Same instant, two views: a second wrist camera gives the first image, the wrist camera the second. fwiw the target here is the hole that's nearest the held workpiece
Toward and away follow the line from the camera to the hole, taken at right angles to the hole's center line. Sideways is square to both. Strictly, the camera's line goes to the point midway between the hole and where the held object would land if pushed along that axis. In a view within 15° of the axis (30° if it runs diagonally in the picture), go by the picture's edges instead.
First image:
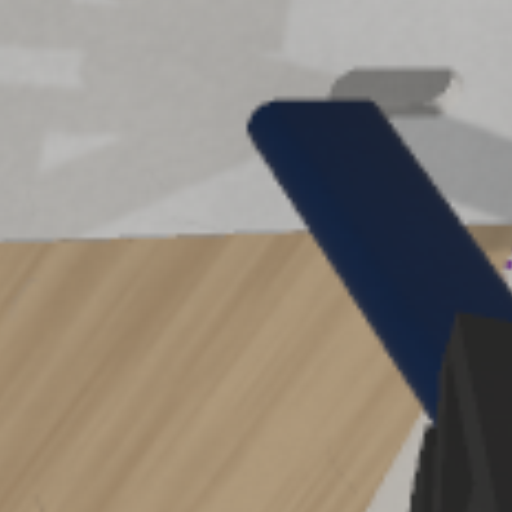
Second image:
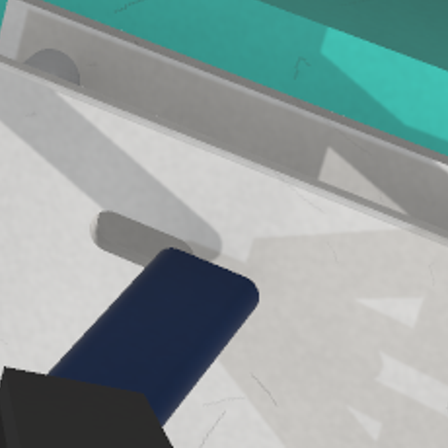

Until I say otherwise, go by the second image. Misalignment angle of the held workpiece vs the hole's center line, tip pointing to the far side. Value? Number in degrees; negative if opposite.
0
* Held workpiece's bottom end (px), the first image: (314, 122)
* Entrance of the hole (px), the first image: (396, 93)
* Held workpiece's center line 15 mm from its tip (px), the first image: (411, 263)
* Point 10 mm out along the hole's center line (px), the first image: (461, 181)
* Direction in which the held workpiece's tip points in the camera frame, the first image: [-0.40, -0.41, 0.82]
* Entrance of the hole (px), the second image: (141, 244)
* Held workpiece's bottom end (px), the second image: (206, 280)
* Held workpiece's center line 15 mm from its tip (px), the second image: (137, 362)
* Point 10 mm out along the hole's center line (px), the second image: (94, 294)
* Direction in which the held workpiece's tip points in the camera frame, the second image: [0.40, -0.25, 0.88]
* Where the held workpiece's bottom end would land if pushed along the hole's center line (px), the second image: (216, 269)
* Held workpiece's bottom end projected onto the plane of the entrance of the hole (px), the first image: (301, 102)
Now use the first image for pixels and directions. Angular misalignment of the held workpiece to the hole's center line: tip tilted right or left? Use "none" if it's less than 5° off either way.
none
